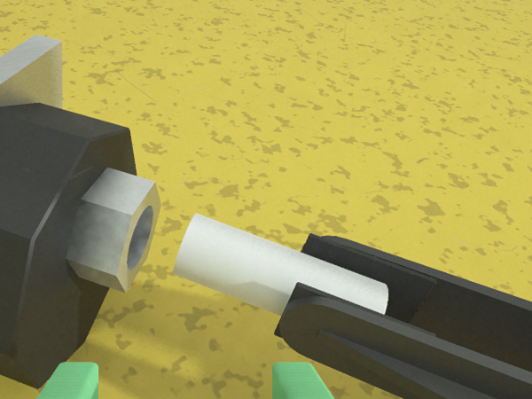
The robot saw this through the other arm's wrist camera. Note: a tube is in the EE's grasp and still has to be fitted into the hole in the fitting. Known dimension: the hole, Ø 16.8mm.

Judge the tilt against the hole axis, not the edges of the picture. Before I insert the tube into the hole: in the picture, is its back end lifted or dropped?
Dropped

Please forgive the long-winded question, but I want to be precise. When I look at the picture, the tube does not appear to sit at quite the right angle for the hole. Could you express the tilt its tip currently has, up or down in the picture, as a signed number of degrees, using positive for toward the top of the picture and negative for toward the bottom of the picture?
+3.3°

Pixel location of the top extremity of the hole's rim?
(150, 205)

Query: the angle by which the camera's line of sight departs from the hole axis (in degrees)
75.9 degrees

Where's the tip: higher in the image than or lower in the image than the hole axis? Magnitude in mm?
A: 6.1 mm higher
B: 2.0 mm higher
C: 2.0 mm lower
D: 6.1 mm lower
B

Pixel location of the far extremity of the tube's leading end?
(188, 244)

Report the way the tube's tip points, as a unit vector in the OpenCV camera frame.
[-0.93, -0.34, 0.14]

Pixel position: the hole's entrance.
(140, 237)

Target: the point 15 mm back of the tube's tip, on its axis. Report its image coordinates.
(244, 266)

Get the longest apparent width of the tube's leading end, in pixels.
65 px

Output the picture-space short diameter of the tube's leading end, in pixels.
7 px

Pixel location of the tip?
(185, 243)

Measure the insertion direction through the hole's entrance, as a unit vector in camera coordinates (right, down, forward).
[-0.94, -0.27, 0.21]

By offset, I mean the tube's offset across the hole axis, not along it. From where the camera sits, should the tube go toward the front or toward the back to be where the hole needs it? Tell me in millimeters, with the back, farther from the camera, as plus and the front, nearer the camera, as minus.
+3.8 mm

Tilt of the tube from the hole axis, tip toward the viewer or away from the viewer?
Toward

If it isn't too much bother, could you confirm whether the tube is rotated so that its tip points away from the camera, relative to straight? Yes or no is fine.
No

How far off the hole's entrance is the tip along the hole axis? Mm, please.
11.8 mm
